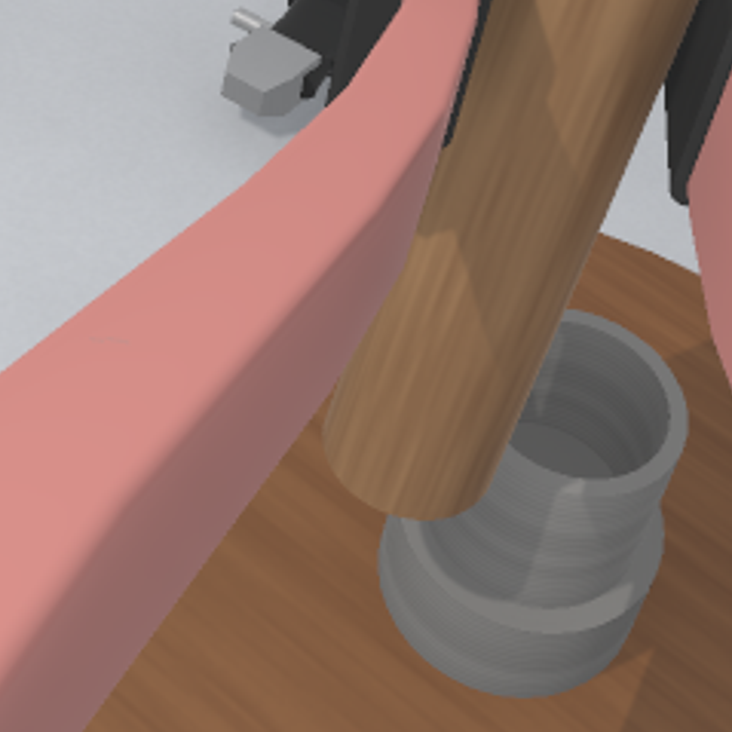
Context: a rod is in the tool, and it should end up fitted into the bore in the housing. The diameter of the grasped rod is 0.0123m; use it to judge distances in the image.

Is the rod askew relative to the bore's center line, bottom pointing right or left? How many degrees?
3° left

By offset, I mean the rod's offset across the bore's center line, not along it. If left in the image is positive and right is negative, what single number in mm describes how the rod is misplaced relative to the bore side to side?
+10 mm

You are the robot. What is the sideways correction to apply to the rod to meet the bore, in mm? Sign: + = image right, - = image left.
+10 mm

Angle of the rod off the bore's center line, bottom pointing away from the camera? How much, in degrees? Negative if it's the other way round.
-5

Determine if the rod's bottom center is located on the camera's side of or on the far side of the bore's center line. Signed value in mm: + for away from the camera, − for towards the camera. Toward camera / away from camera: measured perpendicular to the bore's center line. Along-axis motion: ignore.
-12

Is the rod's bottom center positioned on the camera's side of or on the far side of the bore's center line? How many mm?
12 mm to the camera's side
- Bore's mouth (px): (575, 395)
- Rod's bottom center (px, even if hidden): (402, 464)

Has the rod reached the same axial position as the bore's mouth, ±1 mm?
Yes
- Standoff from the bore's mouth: 1 mm
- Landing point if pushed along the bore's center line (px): (401, 469)
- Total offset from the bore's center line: 16 mm
